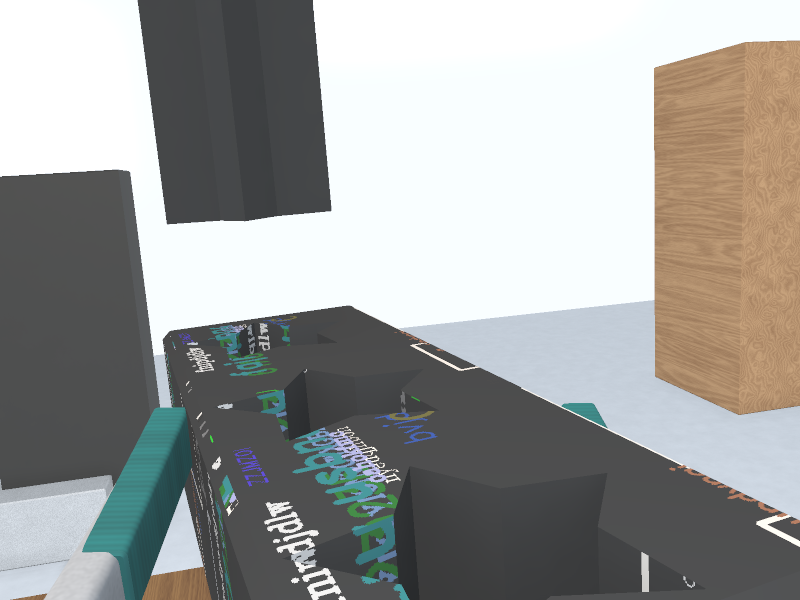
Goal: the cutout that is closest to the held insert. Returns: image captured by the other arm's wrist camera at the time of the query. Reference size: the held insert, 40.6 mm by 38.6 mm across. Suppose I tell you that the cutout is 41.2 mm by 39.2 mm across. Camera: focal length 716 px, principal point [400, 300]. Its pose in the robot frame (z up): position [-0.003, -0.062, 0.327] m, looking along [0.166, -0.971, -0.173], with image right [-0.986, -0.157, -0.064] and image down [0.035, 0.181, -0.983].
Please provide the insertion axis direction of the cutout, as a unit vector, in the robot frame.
[-0.01, -0.01, -1.00]
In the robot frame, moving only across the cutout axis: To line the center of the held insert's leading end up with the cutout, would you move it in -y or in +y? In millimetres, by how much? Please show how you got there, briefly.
Move right ≈ 1.1 mm, along [-0.94, -0.35, 0.01]
Move away from the camera ≈ -10.4 mm, along [0.35, -0.94, 0.00]
y: 1.1 × -0.35 + -10.4 × -0.94 = 9.4 mm
Final answer: +y, 9.4 mm
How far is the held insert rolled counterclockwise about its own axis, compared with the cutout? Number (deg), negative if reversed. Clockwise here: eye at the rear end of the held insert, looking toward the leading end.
22
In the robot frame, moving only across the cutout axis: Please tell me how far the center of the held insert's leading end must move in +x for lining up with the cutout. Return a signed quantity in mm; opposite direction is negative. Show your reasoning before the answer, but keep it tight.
Move right ≈ 1.1 mm, along [-0.94, -0.35, 0.01]
Move away from the camera ≈ -10.4 mm, along [0.35, -0.94, 0.00]
x: 1.1 × -0.94 + -10.4 × 0.35 = -4.7 mm
Final answer: -4.7
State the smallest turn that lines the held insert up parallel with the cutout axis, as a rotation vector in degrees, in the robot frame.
[0, 0, 0]
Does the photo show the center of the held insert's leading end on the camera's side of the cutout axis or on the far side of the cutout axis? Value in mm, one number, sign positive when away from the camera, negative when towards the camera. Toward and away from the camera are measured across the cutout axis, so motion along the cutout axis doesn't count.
10.4
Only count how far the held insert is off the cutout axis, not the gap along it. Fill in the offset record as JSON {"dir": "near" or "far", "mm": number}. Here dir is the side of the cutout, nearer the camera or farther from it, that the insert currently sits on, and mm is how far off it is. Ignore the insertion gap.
{"dir": "far", "mm": 10.4}
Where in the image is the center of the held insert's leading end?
[252, 216]
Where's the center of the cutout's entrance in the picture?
[269, 337]
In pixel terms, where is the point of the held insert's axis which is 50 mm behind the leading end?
[230, 12]
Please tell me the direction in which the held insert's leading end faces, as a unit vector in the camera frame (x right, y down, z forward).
[0.07, 0.98, 0.18]
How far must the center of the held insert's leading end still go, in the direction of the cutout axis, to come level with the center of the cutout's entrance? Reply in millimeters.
30.0 mm
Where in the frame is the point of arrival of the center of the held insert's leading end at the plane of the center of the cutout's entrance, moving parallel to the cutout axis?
[264, 329]
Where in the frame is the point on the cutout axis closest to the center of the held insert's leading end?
[256, 217]
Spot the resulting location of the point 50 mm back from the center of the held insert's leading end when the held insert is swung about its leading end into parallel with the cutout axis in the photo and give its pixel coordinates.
[230, 12]
